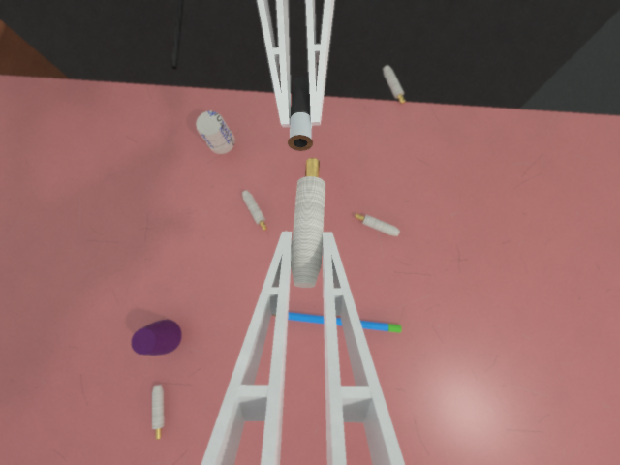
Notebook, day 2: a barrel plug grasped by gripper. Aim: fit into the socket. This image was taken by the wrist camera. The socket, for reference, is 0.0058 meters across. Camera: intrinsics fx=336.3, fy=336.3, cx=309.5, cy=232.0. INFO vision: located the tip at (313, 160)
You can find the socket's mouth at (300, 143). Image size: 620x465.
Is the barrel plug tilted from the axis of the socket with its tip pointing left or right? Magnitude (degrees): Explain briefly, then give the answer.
Tip at (313, 160)
50 mm back along its center line: (304, 281)
If it were straight, that would be at (311, 282)
The difference has a component of 7.3 px left
At about 2.9 px/mm, that's 7.3 / 2.9 = 2.5 mm
Its tail end leans asin(2.5 / 50) = 3° that way, so its tip points right
Answer: Right, 3°
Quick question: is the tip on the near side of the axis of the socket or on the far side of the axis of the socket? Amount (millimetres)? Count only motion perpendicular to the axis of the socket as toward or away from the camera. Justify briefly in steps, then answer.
Tip at (313, 160), socket at (300, 143)
Gap along the axis ≈ 8.3 mm
Pushed straight in, it lands at (313, 143)
Its miss has a component of 0.2 px to the far side
Scale that way ≈ 1.53 px/mm
Offset = 0.2 / 1.53 = 0.1 mm
Answer: Far side, 0.1 mm
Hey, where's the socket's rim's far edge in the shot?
(300, 147)
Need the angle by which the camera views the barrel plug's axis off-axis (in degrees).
55°
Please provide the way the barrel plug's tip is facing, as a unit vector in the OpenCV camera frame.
[0.06, -0.92, 0.39]
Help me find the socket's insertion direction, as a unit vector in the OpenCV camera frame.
[0.01, -0.92, 0.39]
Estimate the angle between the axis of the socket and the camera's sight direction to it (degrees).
52°
